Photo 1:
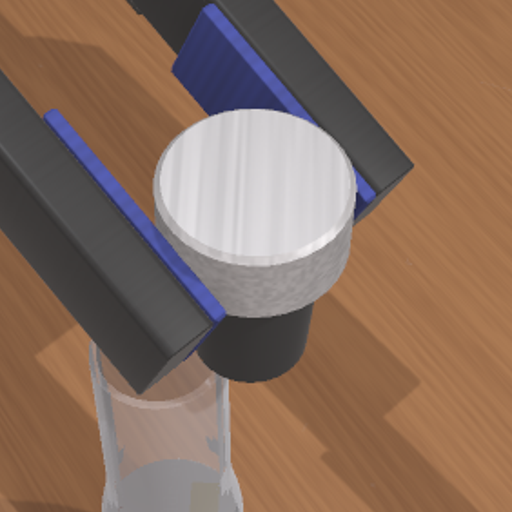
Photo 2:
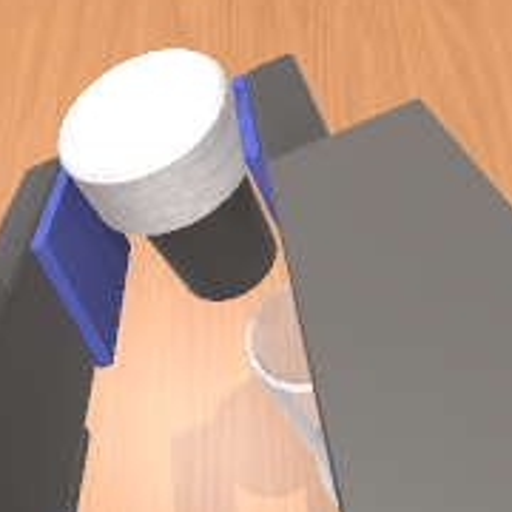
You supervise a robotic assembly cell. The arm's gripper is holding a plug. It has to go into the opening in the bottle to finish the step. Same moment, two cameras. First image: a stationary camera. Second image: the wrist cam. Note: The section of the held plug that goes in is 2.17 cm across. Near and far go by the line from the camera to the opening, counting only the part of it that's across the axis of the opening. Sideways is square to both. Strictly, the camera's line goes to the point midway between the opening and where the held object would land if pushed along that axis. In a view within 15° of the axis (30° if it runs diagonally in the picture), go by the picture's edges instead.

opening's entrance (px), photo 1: (157, 349)
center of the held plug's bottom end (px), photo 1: (249, 334)
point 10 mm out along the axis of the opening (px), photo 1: (154, 315)
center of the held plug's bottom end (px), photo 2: (228, 258)
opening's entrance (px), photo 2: (307, 329)
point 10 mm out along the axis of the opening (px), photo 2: (290, 300)
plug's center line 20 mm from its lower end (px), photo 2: (187, 191)
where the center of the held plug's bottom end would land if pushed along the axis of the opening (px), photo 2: (247, 287)
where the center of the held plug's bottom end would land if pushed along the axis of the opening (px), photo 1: (250, 368)

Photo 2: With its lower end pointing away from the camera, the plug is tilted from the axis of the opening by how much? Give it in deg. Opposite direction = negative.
-2

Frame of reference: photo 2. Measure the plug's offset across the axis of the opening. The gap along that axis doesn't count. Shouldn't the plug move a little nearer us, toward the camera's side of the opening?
Yes

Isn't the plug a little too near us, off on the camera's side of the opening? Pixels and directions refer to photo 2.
No
